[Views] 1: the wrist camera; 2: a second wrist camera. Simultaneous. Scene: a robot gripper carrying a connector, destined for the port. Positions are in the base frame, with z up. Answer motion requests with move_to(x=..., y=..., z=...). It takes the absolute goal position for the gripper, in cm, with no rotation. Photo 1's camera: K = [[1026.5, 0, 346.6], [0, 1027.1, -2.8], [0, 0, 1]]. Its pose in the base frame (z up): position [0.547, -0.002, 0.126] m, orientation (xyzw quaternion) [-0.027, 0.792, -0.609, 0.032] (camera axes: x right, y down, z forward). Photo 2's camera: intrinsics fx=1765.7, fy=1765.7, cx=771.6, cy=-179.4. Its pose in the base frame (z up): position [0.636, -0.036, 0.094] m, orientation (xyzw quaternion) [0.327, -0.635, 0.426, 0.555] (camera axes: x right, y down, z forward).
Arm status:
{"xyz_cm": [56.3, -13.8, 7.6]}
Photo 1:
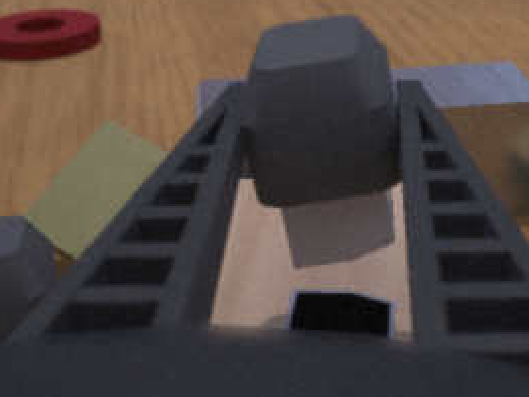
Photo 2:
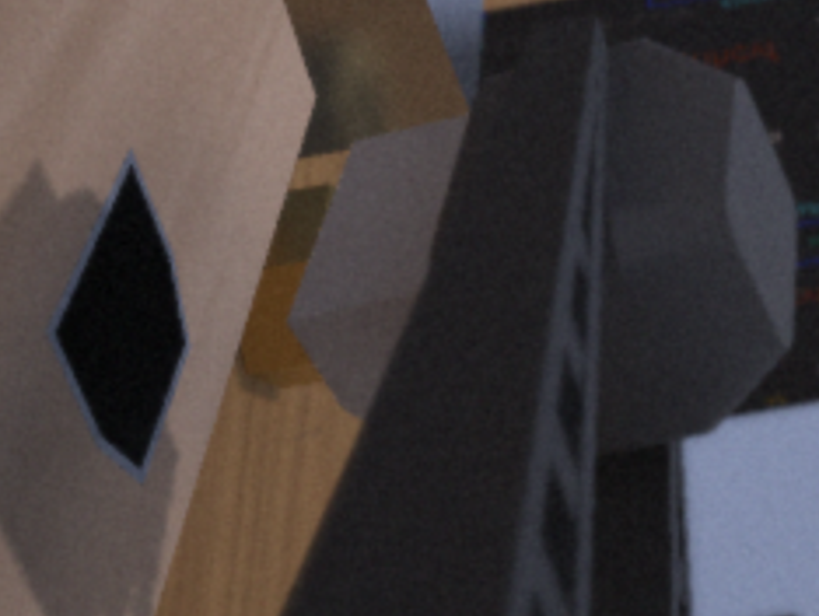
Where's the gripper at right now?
[56.3, -13.8, 7.6]
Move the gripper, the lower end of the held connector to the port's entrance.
move_to(x=56.4, y=-13.8, z=6.0)
